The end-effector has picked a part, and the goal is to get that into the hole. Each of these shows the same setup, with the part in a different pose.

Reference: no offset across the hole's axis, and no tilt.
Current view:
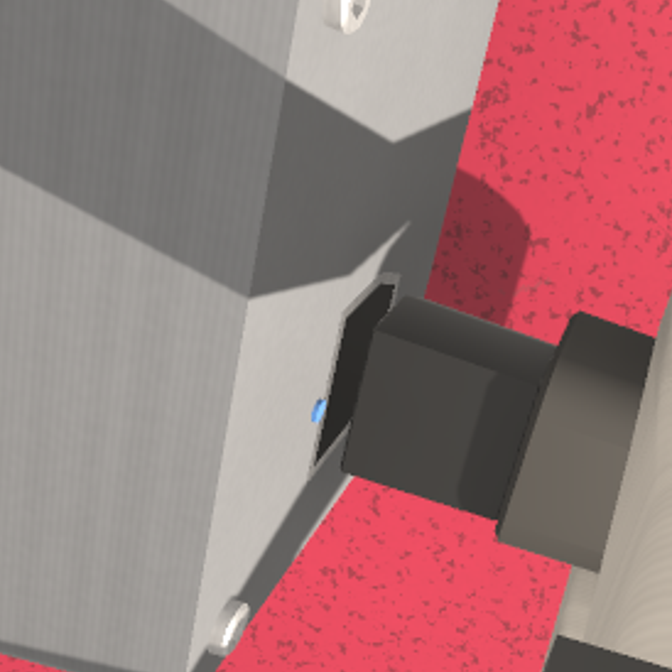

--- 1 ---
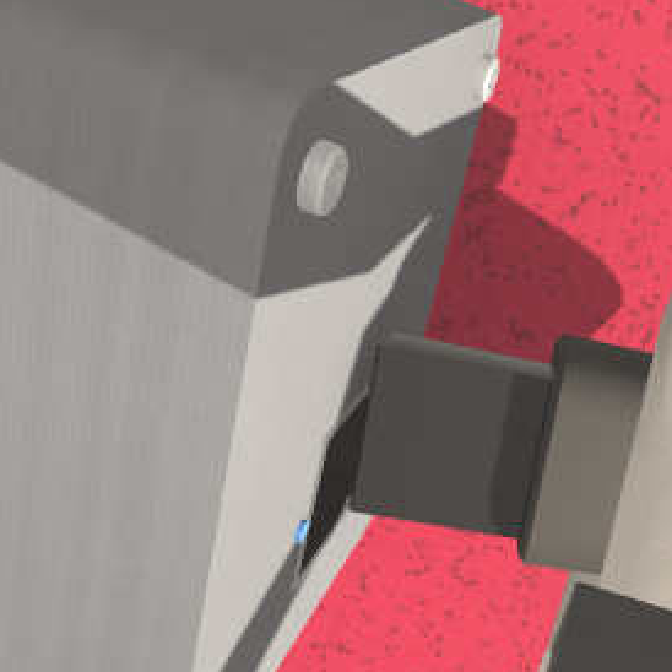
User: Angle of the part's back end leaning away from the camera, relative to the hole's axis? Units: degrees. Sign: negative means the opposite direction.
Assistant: 4
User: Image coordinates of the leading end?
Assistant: (375, 412)

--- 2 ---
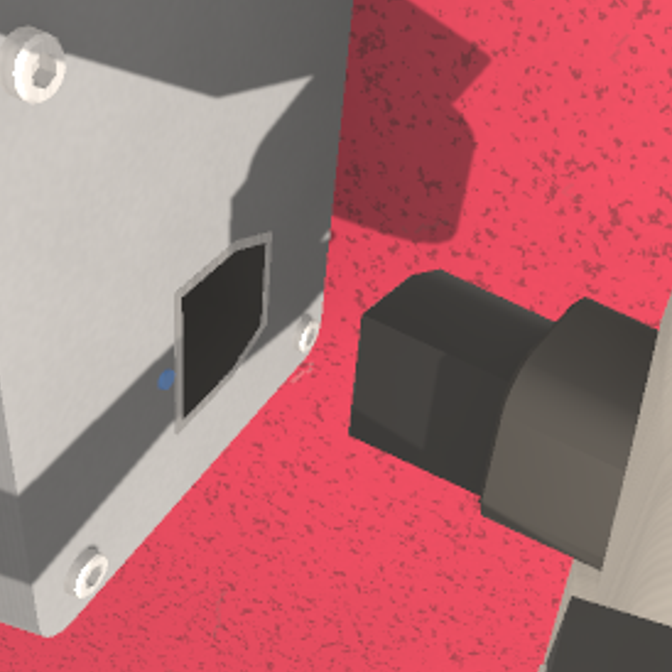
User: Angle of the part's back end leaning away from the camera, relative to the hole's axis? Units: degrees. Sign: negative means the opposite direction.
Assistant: -7
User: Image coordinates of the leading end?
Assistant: (394, 341)
